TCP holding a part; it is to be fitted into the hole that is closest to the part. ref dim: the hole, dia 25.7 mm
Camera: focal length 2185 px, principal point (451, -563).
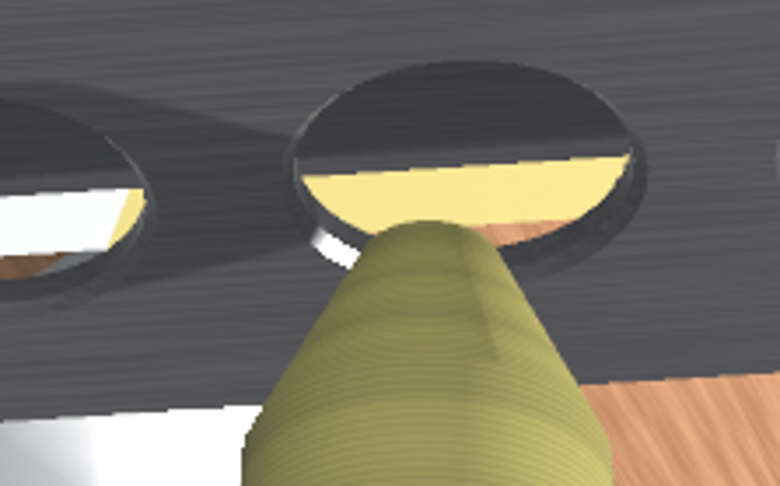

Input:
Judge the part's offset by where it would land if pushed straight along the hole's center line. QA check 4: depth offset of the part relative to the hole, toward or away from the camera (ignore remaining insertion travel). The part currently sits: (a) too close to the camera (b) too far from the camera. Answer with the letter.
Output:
b

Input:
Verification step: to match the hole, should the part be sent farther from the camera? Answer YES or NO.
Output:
NO

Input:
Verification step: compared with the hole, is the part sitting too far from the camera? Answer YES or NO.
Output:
YES

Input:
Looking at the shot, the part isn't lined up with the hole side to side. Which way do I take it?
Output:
Right

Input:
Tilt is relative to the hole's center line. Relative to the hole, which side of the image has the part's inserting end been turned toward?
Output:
Right

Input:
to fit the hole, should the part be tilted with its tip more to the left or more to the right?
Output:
left

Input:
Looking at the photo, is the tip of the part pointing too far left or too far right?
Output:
It's pointing too far right.
